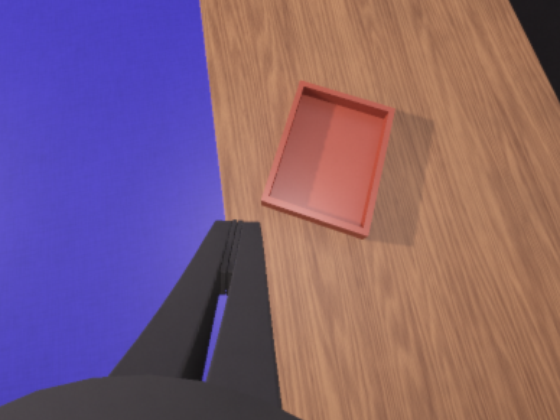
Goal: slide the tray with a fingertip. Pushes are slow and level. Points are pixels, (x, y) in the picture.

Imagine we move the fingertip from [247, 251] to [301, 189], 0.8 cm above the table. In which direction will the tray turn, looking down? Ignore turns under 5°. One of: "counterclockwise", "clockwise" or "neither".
neither
